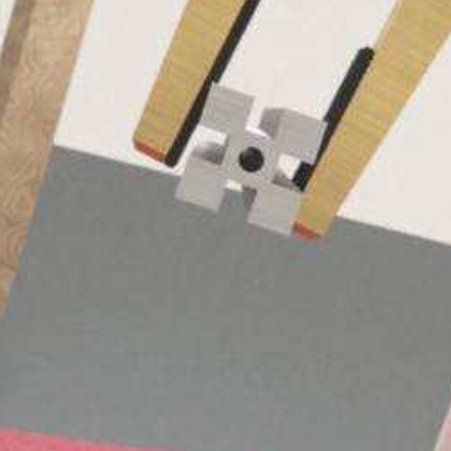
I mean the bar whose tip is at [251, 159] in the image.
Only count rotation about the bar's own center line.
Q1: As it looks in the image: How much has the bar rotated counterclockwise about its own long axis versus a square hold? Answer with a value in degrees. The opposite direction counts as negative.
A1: +9

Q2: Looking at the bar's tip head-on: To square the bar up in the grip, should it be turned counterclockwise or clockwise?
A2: Clockwise

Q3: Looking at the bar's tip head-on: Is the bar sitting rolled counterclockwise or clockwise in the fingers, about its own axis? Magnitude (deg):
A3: 9° counterclockwise

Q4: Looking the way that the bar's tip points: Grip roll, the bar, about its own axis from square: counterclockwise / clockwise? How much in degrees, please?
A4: 9° clockwise
